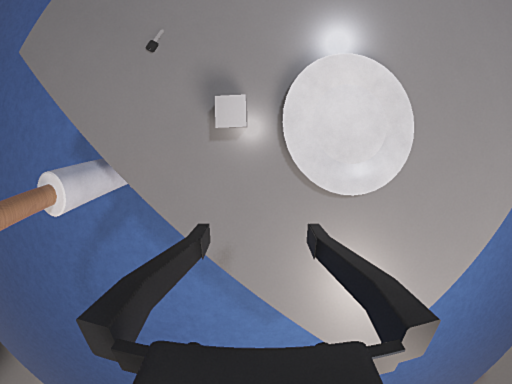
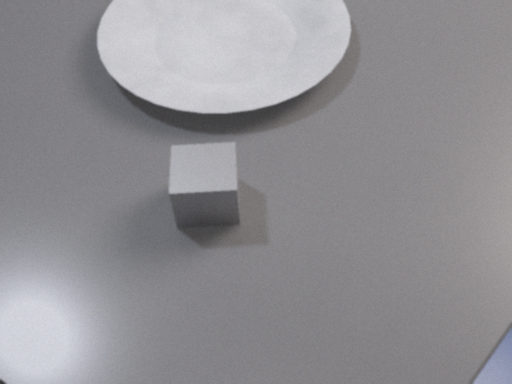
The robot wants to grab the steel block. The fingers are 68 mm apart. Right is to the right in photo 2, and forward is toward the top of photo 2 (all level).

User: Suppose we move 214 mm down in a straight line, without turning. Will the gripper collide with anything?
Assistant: Yes.
